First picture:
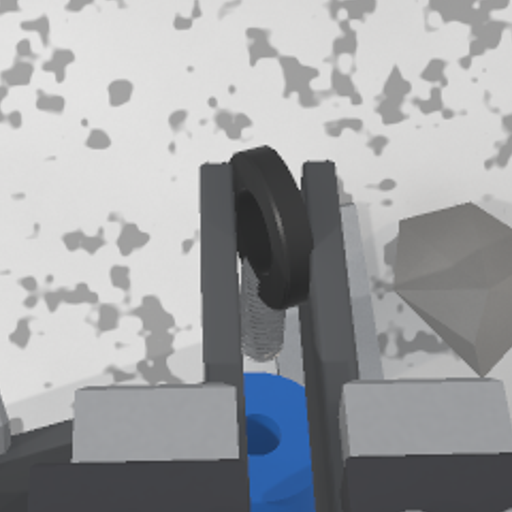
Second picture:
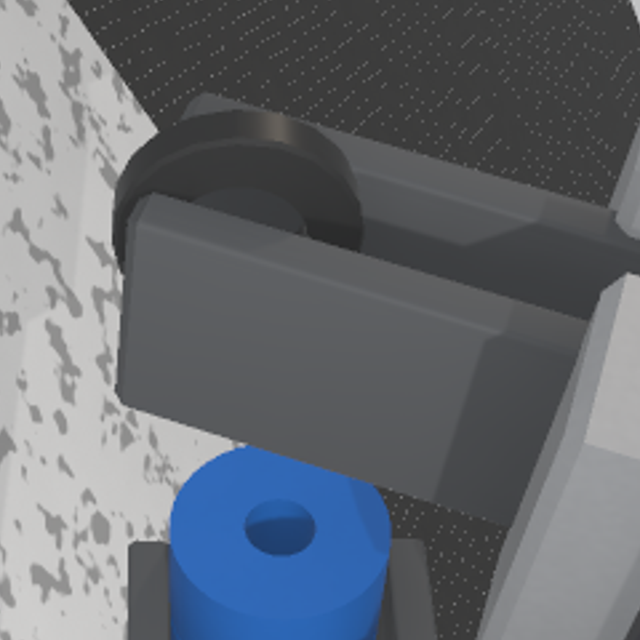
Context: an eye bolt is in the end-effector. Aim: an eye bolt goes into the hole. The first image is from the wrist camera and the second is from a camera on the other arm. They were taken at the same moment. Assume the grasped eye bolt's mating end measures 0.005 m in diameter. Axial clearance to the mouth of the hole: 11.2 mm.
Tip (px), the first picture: [260, 345]
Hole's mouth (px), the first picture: [256, 434]
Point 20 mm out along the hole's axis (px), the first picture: [260, 321]
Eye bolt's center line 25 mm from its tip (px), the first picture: [271, 176]
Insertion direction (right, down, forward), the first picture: [0.01, 0.72, 0.69]
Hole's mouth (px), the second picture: [280, 527]
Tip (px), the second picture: [239, 416]
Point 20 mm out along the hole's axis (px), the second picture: [293, 348]
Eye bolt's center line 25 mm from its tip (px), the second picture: [236, 137]
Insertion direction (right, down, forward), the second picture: [0.00, 0.62, 0.78]
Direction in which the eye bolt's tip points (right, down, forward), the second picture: [0.03, 0.65, 0.76]
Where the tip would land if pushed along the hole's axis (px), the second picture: [235, 511]
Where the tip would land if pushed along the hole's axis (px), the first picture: [257, 406]
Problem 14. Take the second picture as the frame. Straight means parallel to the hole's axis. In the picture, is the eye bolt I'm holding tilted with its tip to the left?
No
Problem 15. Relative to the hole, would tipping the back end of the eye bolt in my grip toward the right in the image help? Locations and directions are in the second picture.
Yes
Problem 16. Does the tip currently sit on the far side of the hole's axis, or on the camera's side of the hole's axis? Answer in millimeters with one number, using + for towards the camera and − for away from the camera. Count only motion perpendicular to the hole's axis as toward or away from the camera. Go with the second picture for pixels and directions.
-1.3
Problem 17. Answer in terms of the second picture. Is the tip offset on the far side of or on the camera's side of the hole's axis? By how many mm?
Far side, 1.3 mm
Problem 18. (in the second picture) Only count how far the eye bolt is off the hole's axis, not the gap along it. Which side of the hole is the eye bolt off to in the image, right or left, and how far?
Left, 3.5 mm
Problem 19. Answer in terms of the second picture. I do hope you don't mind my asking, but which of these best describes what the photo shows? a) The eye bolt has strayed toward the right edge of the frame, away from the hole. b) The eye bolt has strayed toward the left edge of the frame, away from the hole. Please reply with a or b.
b
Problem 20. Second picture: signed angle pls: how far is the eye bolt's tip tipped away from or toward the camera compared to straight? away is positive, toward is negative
-1.9°
